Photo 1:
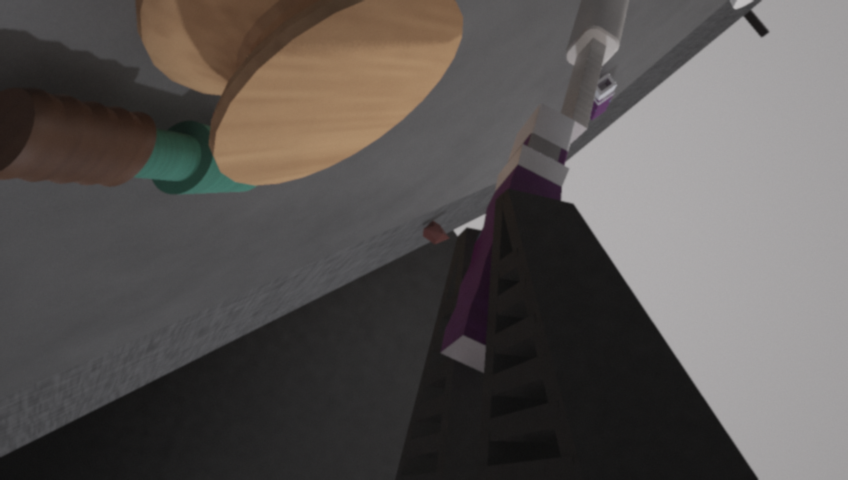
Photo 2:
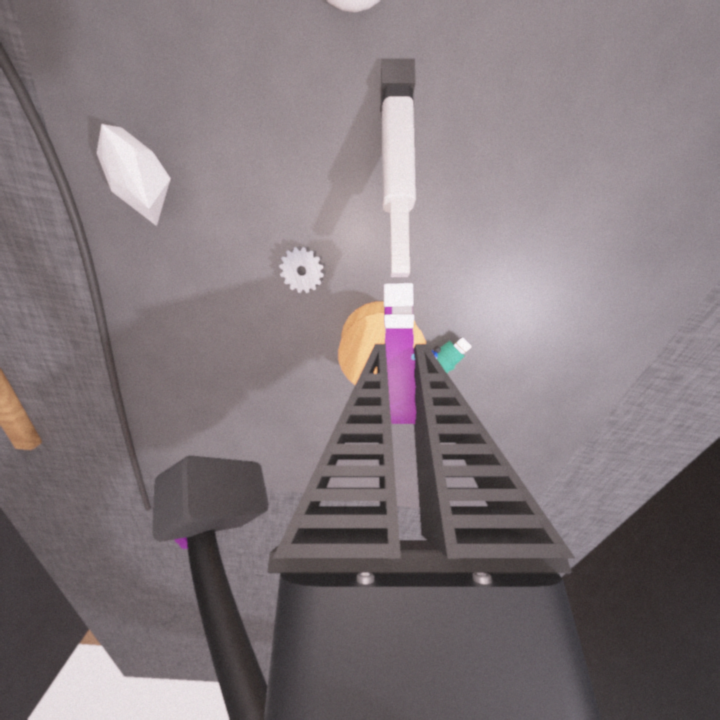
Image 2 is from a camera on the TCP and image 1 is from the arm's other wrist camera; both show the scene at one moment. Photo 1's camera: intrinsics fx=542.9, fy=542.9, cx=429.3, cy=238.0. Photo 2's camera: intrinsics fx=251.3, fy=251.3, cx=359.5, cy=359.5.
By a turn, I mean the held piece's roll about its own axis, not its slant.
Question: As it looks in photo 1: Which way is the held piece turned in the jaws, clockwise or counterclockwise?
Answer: counterclockwise
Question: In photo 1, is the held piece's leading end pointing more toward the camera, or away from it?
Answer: away
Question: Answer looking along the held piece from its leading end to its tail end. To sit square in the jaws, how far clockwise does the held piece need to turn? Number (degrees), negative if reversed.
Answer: -4.2
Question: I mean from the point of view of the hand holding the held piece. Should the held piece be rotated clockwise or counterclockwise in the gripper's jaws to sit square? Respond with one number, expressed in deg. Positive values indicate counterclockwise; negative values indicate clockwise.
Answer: -4.2
